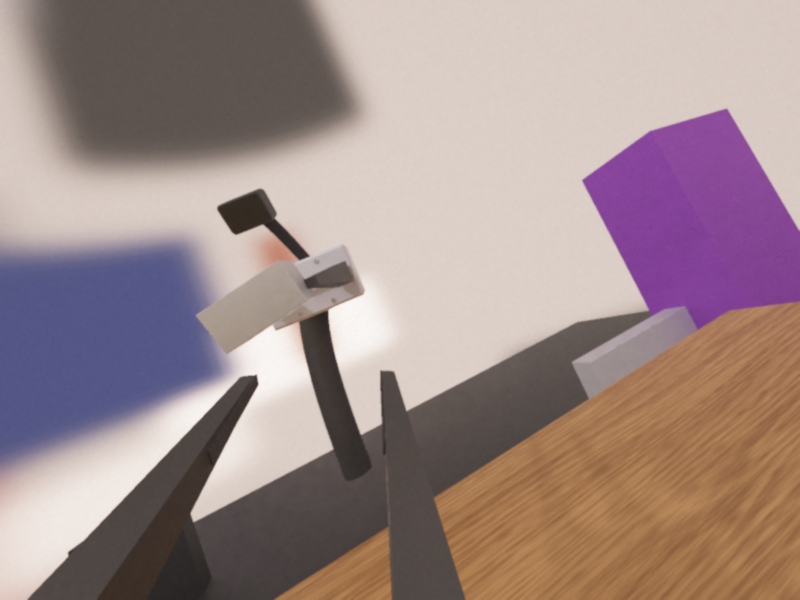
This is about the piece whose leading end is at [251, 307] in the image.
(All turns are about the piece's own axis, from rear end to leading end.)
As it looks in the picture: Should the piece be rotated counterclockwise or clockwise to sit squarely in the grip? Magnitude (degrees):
11.5 degrees clockwise

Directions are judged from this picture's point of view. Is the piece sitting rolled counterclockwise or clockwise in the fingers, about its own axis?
Counterclockwise

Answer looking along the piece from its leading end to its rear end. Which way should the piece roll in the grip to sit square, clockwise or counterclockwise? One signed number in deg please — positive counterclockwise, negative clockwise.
-11.5

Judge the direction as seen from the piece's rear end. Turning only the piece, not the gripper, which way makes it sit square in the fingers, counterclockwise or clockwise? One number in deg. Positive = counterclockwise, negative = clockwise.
+11.5
